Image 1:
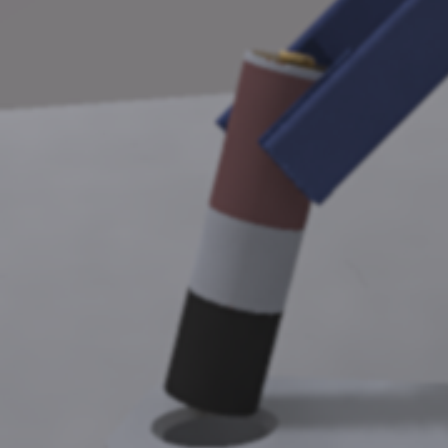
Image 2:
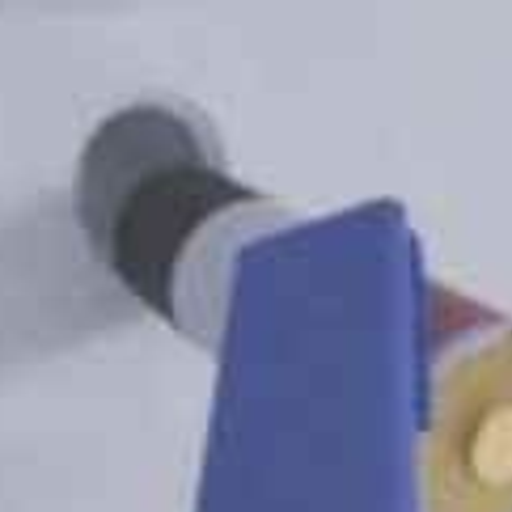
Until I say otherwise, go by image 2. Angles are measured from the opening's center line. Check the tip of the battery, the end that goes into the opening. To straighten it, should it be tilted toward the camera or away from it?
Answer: Toward the camera
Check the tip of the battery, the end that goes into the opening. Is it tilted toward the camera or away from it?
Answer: Away from it
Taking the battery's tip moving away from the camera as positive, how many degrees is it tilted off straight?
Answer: 13°
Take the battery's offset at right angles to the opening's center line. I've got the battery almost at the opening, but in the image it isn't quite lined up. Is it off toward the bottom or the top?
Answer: bottom
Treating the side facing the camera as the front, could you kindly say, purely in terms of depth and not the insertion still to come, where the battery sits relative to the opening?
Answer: Behind it
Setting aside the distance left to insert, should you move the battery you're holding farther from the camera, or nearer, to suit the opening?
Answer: Nearer
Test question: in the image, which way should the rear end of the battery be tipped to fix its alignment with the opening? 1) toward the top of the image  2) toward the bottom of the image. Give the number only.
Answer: 1
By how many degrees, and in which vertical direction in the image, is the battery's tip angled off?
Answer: 10° up
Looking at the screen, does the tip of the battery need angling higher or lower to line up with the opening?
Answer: Lower
